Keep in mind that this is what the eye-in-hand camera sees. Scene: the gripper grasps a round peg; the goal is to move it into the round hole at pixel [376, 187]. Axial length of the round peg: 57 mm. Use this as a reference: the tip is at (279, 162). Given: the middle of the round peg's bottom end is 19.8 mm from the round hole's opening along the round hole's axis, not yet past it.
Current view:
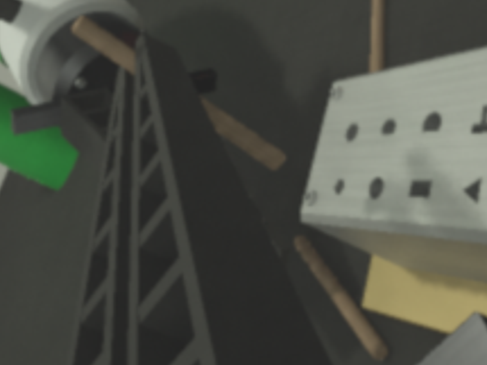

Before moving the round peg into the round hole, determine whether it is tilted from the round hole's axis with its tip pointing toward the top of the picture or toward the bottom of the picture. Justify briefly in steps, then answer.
Tip at (279, 162)
50 mm back along its center line: (100, 39)
If it were straight, that would be at (84, 71)
The difference has a component of 35.6 px toward the top of the picture
At about 4.49 px/mm, that's 35.6 / 4.49 = 7.9 mm
Its rear end leans asin(7.9 / 50) = 9° that way, so its tip points toward the bottom of the picture
Answer: Down
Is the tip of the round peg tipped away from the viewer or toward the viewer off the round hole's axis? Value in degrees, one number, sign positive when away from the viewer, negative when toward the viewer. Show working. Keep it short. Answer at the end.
If it were straight, the round peg would be seen about 64° from end-on
It's seen about 68° from end-on
Its rear end leans 68 - 64 = 4° away from the viewer, so its tip points toward the viewer
Answer: -4
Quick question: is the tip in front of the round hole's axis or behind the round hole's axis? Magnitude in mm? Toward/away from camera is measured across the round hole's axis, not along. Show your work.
Tip at (279, 162), round hole at (376, 187)
Gap along the axis ≈ 19.8 mm
Pushed straight in, it lands at (353, 196)
Its miss has a component of 18.7 px away from the viewer
Scale that way ≈ 2.64 px/mm
Offset = 18.7 / 2.64 = 7.1 mm
Answer: Behind, 7.1 mm
